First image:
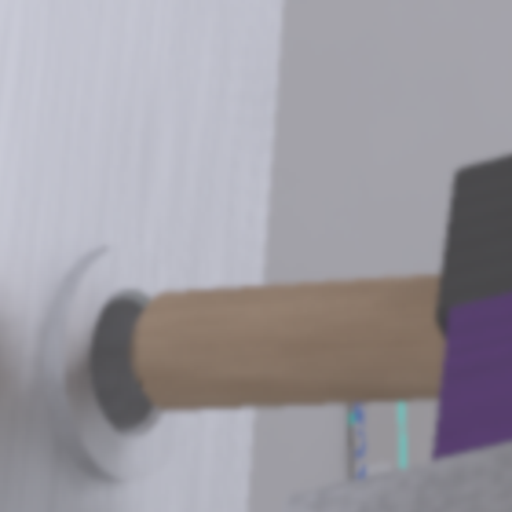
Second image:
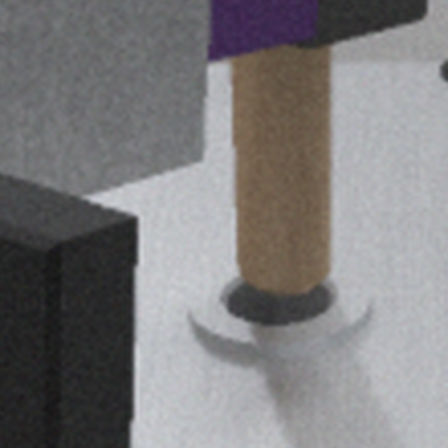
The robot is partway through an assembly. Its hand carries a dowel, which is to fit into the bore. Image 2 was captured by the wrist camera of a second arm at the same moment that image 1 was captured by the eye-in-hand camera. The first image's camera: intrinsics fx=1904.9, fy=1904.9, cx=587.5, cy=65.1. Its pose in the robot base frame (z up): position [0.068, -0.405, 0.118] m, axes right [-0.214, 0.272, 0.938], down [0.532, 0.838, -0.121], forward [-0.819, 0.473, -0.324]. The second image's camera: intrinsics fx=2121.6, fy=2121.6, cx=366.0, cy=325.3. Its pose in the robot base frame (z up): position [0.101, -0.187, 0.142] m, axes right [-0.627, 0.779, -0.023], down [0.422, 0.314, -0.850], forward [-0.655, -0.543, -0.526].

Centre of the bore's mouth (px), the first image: [132, 362]
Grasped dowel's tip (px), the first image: [151, 351]
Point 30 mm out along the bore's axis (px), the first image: [457, 335]
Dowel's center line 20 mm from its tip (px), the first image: [366, 340]
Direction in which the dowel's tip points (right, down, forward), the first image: [-0.95, 0.09, 0.31]
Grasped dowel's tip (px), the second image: [285, 279]
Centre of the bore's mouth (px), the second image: [279, 294]
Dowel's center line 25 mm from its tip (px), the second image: [281, 66]
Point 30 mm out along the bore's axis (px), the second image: [265, 34]
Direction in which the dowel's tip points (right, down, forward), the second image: [0.00, 0.84, 0.54]
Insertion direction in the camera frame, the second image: [0.02, 0.85, 0.53]
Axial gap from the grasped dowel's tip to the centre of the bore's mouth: 1.4 mm
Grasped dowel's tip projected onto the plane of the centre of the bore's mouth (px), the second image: [285, 290]
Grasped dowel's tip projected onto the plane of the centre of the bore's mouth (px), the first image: [137, 353]
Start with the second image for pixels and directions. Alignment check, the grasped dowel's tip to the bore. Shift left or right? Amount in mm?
Left, 0.7 mm
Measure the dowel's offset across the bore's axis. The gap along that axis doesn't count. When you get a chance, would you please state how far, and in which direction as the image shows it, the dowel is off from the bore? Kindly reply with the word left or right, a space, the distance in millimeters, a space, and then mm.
right 0.7 mm
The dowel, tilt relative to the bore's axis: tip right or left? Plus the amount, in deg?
Left, 2°
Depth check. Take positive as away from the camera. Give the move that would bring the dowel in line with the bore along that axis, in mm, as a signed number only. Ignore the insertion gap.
-0.9
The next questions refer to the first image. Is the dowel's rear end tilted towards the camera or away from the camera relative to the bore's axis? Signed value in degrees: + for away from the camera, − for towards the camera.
1
